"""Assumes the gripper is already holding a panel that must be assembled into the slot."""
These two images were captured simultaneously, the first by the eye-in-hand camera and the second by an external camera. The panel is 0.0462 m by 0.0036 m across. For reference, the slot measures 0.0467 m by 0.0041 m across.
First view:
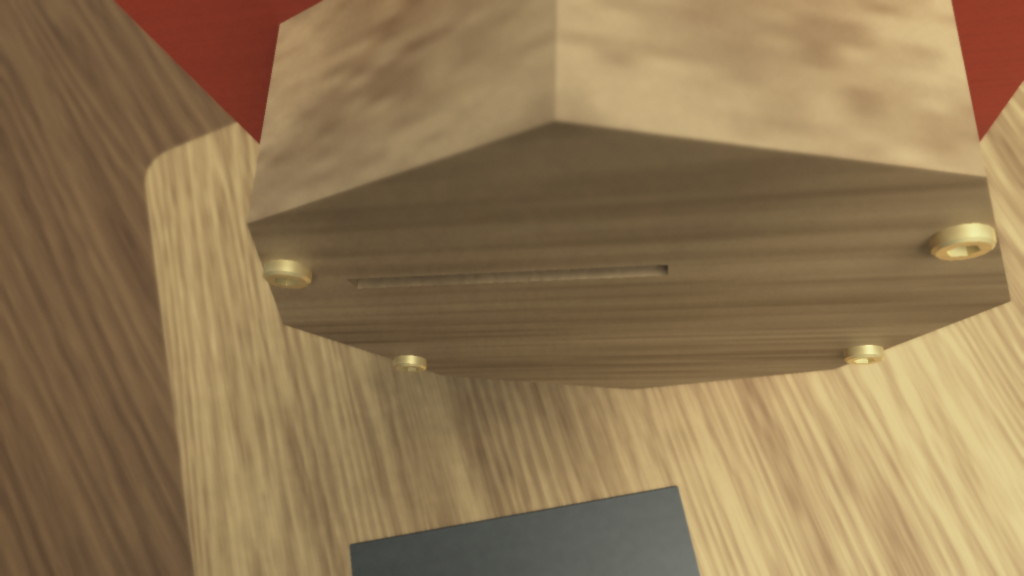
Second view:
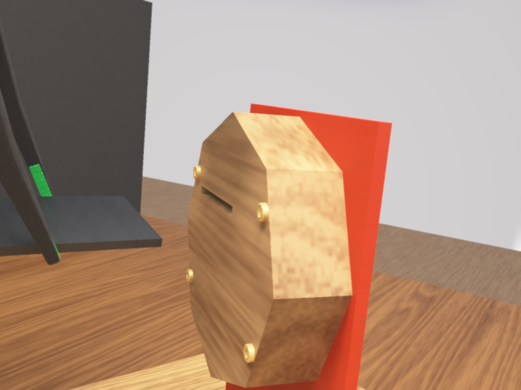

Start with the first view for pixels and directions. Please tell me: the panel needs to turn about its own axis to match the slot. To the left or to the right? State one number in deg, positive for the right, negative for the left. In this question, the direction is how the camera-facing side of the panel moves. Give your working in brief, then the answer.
Across its leading end, its midline runs from [352, 544] to [675, 486]
Matched to the slot, that would run from [361, 546] to [677, 482]
So it's rolled about 10° to the right
=> -10
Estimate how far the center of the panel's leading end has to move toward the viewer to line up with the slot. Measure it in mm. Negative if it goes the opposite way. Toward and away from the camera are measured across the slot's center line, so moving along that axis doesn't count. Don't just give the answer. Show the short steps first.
The first view: leading end at [514, 515], slot at [503, 277]
The second view: leading end at [141, 219], slot at [215, 199]
Let g be the gap along the axis, d the offset away from the first view's camera, and s the offset to the right in the first view
s ≈ 2.9 mm
In the first view it looks 33.4 mm out along the axis: 0.94 g + 0.35 d = 33.4
In the second view it looks 9.0 mm across the axis (down is positive): 0.91 d + 0.41 s = 9.0
Solving: g = 32.3 mm, d = 8.6 mm
=> 8.6
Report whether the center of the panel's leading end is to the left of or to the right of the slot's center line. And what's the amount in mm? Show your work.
Leading end at [514, 515], slot at [503, 277]
Gap along the axis ≈ 32.5 mm
Pushed straight in, it lands at [521, 297]
Its miss has a component of 19.3 px to the right
Scale that way ≈ 6.67 px/mm
Offset = 19.3 / 6.67 = 2.9 mm
=> Right, 2.9 mm
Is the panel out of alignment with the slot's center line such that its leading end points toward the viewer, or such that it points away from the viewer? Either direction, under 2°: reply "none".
Away
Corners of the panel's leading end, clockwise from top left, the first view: [349, 543], [677, 484], [673, 488], [355, 545]
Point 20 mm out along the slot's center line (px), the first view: [497, 415]
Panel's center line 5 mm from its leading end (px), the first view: [521, 552]
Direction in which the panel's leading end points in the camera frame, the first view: [-0.17, -0.91, 0.38]
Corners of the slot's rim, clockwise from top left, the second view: [201, 185], [232, 206], [231, 216], [201, 194]
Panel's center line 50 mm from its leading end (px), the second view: [15, 223]
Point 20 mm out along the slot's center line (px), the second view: [171, 198]
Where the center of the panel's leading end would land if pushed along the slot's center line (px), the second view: [214, 219]
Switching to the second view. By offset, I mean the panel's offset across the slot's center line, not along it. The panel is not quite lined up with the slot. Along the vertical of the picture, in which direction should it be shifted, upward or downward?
Upward
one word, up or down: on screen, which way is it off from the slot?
down
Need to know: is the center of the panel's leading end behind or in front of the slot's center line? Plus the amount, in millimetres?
Behind, 1.0 mm
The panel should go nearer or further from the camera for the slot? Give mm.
Nearer, 1.0 mm.
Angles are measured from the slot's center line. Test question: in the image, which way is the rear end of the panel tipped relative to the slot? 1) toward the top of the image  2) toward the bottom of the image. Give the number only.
2
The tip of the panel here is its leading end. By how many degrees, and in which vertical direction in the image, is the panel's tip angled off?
2° up
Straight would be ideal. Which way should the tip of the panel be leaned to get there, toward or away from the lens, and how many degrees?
Toward the lens, 12°
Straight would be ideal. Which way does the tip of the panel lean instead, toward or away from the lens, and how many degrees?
Away from the lens, 12°
